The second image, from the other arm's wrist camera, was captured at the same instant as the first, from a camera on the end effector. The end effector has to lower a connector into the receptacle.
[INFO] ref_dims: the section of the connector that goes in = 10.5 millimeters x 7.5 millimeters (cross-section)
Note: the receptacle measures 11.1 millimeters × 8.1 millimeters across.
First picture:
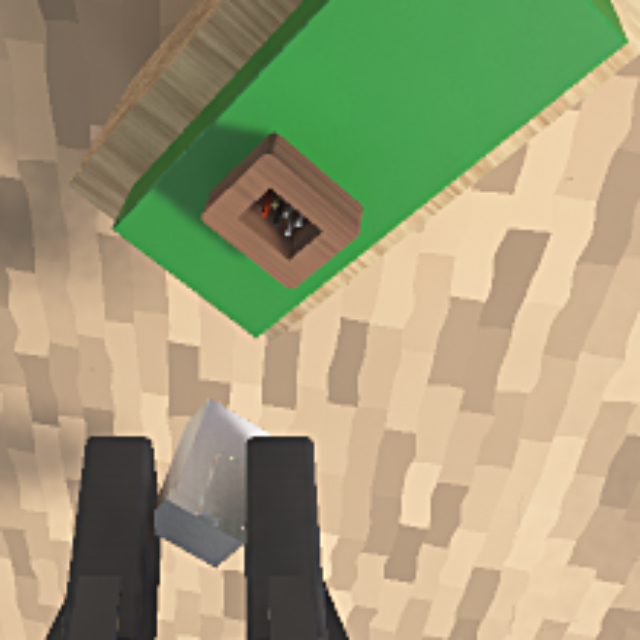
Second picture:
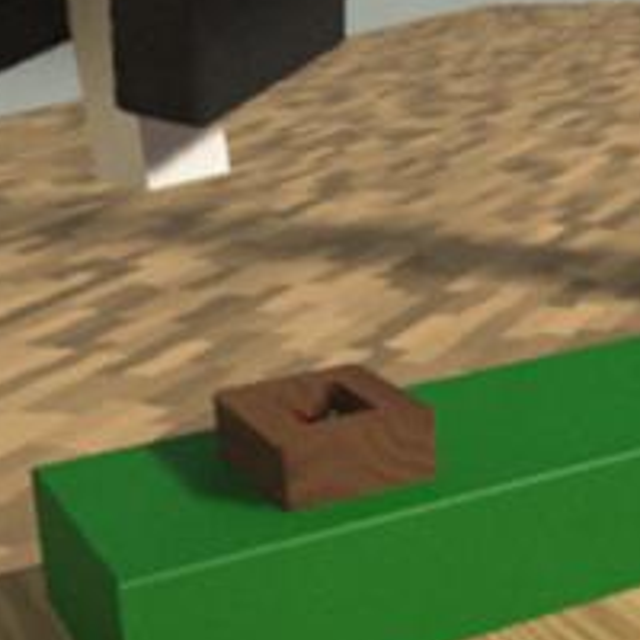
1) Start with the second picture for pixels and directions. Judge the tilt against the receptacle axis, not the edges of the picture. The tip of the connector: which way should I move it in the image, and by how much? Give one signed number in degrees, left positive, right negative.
3.9°

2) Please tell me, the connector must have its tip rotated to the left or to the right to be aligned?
To the left.

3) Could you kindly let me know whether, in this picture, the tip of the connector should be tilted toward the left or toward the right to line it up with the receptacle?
The tip should be tilted toward the left.

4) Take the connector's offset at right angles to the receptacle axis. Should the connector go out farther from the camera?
Yes

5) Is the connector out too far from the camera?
No

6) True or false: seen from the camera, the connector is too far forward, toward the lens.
True

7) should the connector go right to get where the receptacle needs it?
yes

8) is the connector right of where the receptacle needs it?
no
